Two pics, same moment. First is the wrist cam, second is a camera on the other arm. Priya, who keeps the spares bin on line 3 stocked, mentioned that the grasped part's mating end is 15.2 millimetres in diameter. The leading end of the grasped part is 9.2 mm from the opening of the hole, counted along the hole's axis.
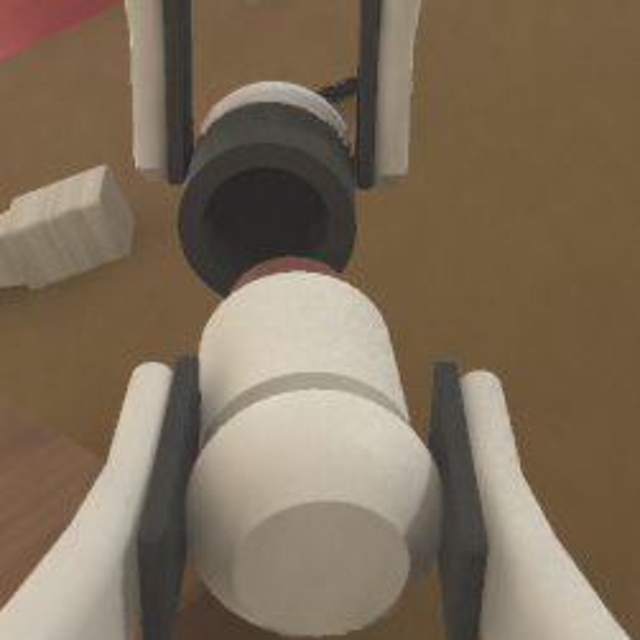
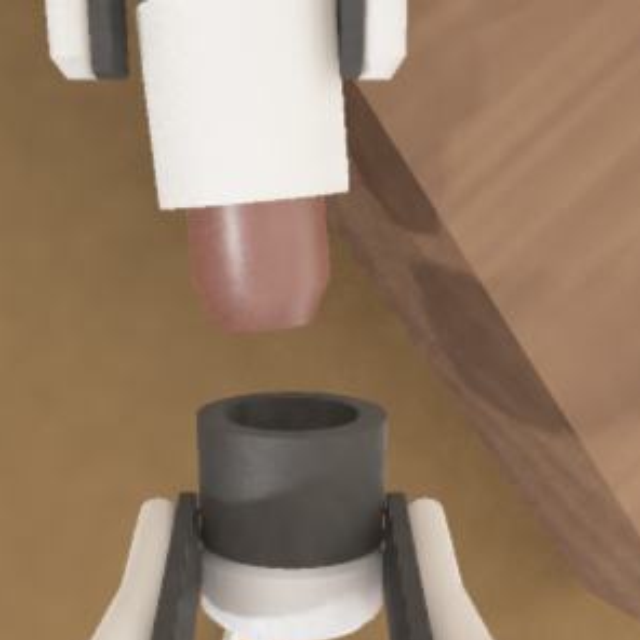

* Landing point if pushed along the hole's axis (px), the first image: (290, 263)
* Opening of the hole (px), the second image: (291, 413)
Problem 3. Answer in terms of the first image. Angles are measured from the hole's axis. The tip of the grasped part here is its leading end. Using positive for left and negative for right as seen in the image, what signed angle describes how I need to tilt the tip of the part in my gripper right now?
-5°
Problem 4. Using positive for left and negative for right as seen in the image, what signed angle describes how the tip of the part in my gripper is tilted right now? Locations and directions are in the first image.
5°
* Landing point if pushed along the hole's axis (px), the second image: (267, 403)
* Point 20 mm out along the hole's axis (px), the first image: (258, 304)
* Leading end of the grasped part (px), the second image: (266, 324)
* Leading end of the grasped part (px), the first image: (288, 297)
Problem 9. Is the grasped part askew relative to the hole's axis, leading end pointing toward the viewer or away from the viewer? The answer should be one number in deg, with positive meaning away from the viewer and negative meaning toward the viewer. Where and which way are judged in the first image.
-1
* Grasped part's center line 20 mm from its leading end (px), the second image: (248, 136)
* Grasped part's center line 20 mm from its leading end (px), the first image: (299, 389)
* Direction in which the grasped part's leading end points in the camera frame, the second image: [0.09, 0.94, 0.33]
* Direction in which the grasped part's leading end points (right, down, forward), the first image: [-0.08, -0.57, 0.82]
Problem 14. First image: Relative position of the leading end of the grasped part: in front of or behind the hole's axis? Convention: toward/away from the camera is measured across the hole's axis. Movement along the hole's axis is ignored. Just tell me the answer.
Behind
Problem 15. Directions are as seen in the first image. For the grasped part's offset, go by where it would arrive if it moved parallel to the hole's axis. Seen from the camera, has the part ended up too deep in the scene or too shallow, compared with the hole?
Too deep
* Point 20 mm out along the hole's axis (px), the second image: (291, 228)
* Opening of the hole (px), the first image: (267, 228)
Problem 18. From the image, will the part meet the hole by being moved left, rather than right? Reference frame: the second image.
No
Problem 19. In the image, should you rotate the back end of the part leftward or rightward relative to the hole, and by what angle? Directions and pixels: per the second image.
Rightward, 5°
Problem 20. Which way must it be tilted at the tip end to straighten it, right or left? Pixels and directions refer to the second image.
left
